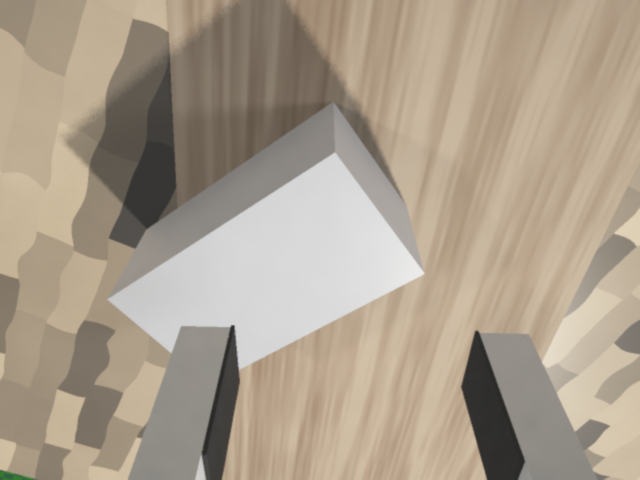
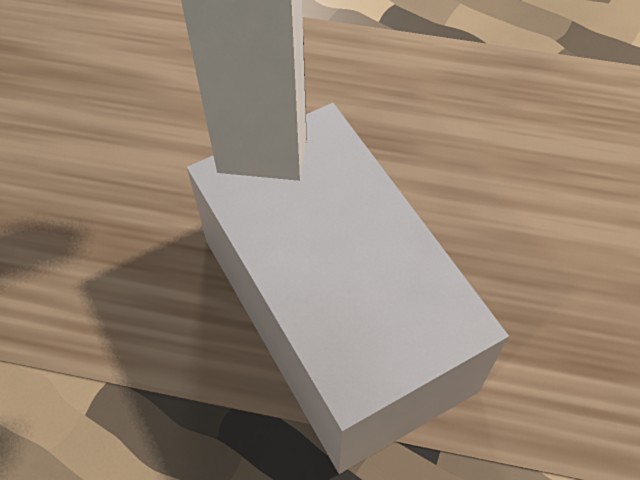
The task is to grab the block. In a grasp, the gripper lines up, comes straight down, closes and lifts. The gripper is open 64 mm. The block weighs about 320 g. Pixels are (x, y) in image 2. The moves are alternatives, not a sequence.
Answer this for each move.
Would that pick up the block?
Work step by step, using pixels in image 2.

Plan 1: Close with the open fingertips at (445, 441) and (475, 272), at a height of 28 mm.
Way in: clear.
The fingers overlap it by 24 mm from their tips.
They meet a corner or a slope.
That's too steep for friction to hold.
Answer: No.

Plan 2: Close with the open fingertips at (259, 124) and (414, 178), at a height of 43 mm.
Way in: clear.
The fingers overlap it by 10 mm from their tips.
They meet a corner or a slope.
That's too steep for friction to hold.
Answer: No.
